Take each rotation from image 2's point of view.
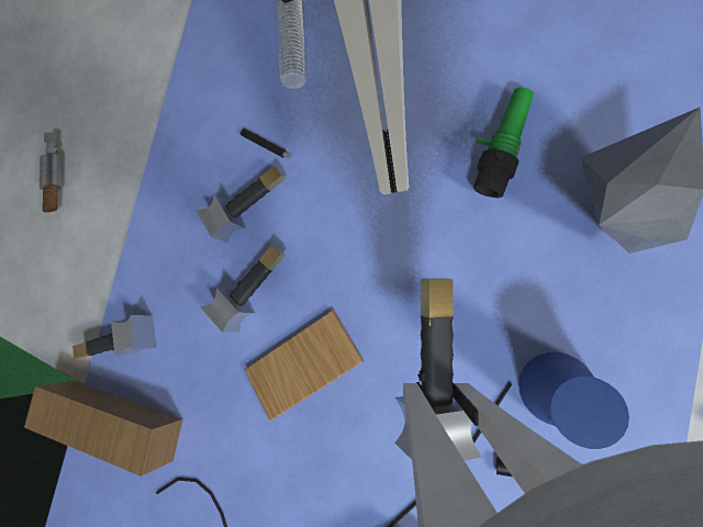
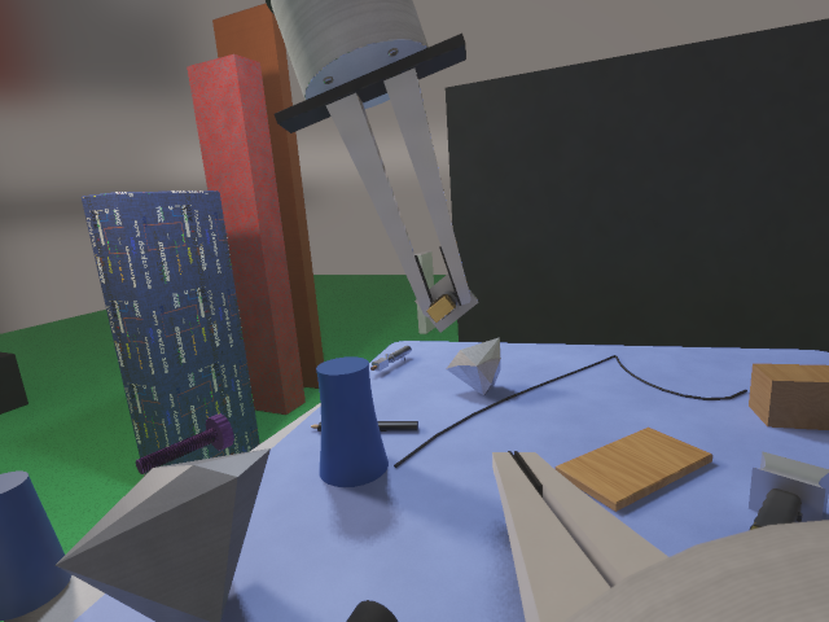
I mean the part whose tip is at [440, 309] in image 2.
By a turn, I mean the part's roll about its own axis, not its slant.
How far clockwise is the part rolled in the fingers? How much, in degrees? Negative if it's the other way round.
-20
